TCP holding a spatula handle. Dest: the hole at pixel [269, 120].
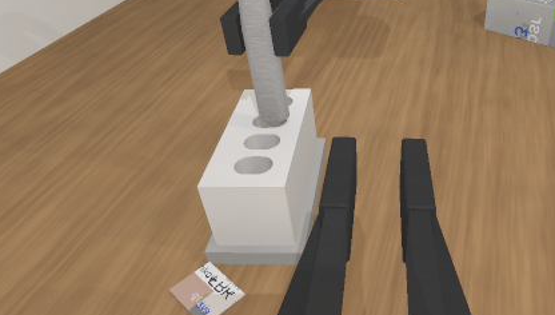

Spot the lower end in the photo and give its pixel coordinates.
[275, 121]
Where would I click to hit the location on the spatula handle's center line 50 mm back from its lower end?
[260, 36]
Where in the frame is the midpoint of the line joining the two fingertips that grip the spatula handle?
[255, 37]
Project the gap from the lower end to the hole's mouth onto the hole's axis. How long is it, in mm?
2.9 mm
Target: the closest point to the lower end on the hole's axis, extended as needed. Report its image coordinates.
[268, 116]
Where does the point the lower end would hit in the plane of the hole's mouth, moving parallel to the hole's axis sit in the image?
[276, 126]
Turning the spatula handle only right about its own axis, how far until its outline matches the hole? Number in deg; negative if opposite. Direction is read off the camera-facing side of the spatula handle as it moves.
6.0
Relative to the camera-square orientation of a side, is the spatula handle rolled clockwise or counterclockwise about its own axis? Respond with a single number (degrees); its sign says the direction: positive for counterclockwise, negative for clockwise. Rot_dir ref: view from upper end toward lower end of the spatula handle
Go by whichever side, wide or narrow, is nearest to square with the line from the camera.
-22.4
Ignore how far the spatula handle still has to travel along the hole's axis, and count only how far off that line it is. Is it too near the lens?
Yes
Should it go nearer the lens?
No
